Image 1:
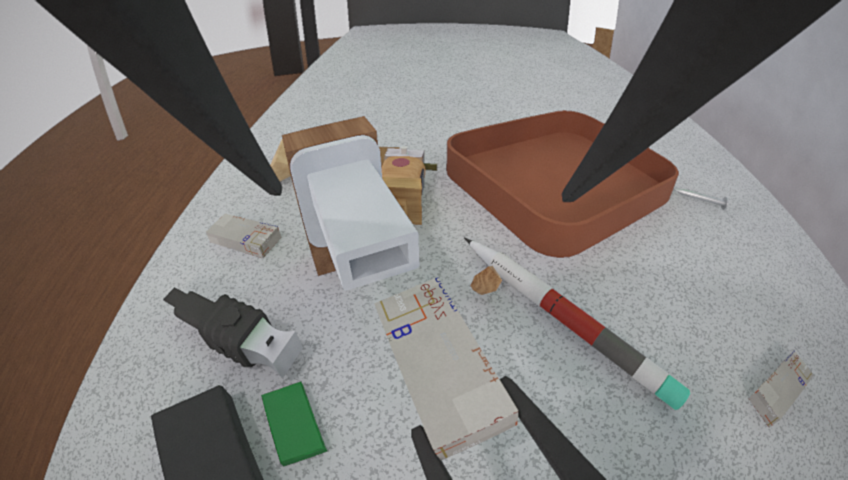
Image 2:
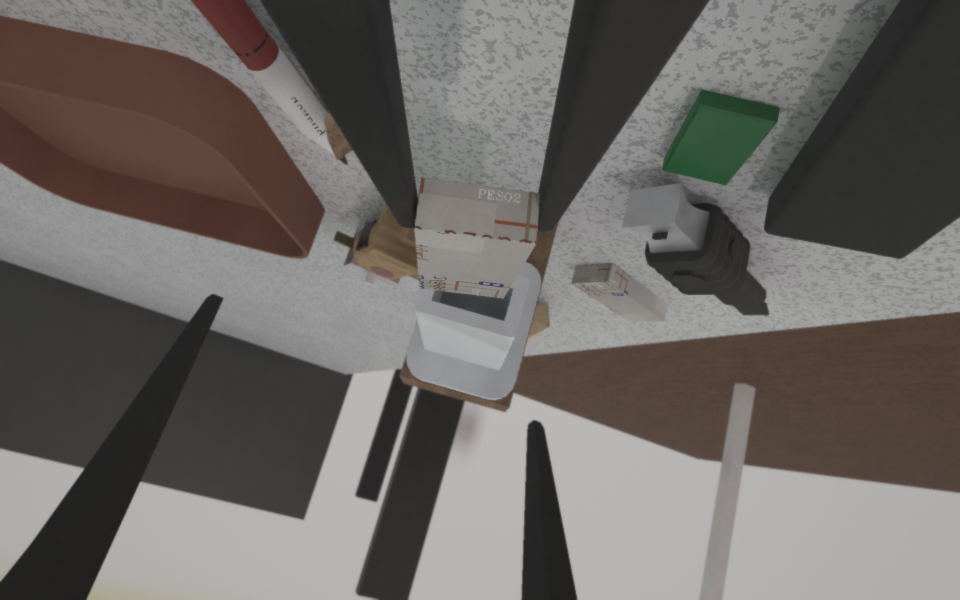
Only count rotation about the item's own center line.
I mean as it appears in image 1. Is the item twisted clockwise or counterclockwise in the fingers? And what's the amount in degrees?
clockwise, 5°
